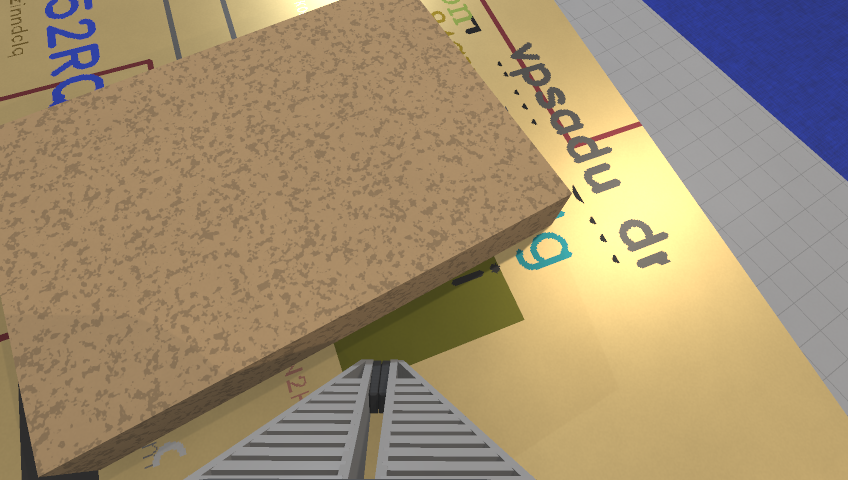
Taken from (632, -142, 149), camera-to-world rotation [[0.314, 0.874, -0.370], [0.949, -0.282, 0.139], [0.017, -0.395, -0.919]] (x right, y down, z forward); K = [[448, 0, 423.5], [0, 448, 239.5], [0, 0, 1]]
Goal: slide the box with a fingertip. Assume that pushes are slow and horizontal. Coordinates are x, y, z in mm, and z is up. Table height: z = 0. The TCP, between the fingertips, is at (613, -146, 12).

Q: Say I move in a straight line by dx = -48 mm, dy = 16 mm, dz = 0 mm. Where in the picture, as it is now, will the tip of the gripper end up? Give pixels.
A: (388, 214)

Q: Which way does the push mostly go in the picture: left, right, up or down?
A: up

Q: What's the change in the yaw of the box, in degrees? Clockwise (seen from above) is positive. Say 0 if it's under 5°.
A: -17
